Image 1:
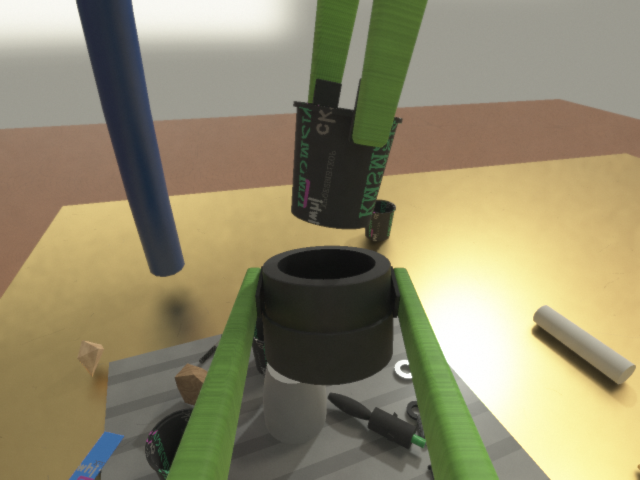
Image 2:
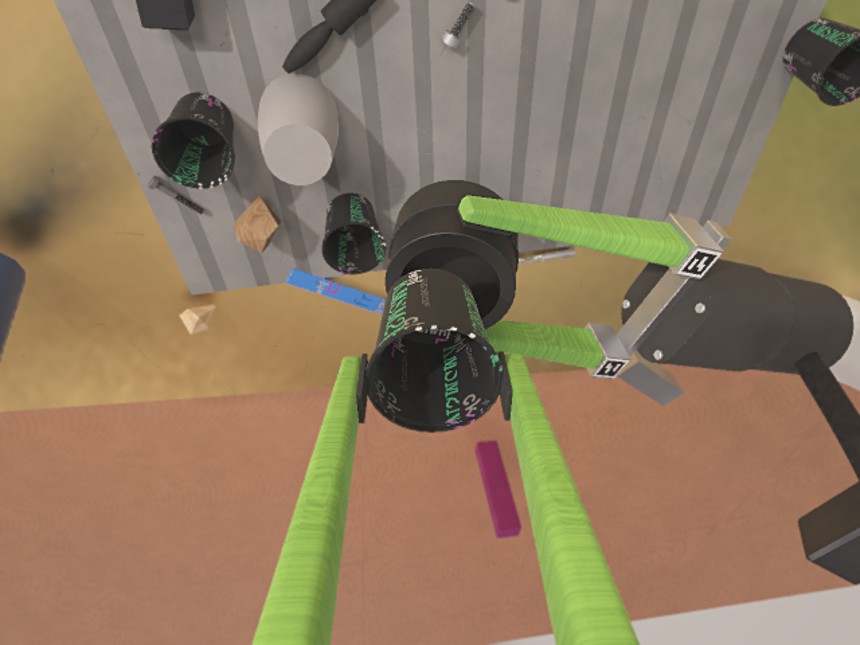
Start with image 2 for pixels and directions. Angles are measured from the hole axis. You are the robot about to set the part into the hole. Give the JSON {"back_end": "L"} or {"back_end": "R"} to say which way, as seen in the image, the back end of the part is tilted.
{"back_end": "R"}

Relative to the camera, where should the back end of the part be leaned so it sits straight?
Away from the camera

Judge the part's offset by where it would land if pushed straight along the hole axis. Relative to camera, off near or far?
Near

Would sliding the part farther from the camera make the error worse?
No

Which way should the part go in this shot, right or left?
It should go right.

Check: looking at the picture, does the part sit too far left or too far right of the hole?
Too far left
